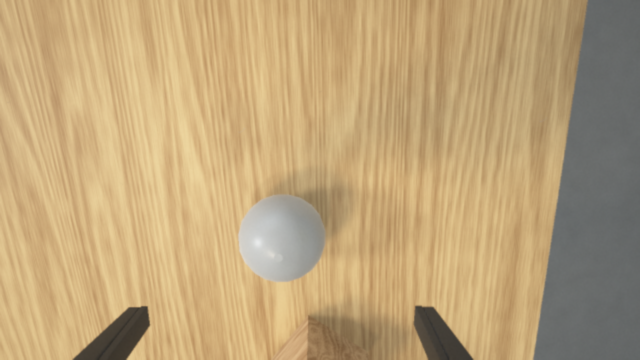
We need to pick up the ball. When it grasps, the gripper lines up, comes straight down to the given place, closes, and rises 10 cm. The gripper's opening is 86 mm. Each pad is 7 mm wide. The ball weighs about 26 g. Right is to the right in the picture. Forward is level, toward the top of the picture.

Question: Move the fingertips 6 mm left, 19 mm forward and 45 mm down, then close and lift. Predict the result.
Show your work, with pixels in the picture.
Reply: Open fingertips: (178, 212) and (376, 213)
Their height above the table: 42 mm
Way in: clear.
Between the pads: nothing. They close 7 mm short of it.
Answer: The fingers miss it, and close on air.

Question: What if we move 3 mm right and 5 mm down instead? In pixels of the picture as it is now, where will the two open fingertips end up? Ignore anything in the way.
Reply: (166, 305) and (418, 304)

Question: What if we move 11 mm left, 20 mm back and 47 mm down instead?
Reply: (178, 287) and (361, 287)

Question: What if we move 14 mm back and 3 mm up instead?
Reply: (151, 358) and (413, 357)

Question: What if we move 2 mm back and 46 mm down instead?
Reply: (196, 255) and (385, 255)

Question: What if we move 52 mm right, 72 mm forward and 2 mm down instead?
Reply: (306, 85) and (611, 88)

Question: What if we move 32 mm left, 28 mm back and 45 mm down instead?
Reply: (133, 306) and (316, 305)

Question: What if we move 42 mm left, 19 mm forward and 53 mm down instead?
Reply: (105, 206) and (294, 206)
